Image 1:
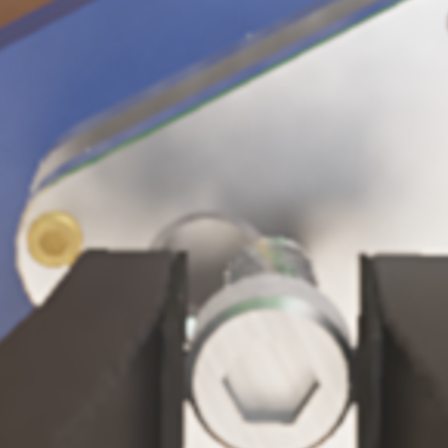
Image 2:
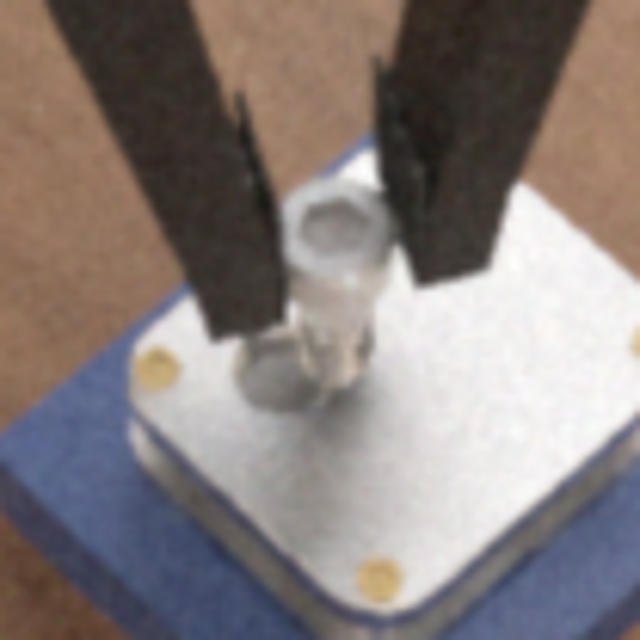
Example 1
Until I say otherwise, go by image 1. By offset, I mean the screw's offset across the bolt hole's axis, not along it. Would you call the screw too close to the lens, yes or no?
No

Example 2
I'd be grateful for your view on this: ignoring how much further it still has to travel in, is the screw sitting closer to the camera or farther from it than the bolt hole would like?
farther

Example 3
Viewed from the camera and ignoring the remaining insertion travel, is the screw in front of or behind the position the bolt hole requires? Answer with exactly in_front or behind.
behind

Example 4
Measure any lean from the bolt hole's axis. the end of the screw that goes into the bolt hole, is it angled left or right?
right

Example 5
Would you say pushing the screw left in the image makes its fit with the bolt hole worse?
No

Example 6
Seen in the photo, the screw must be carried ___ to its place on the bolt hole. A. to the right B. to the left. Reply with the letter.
B

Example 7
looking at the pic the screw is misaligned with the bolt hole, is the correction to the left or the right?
to the left
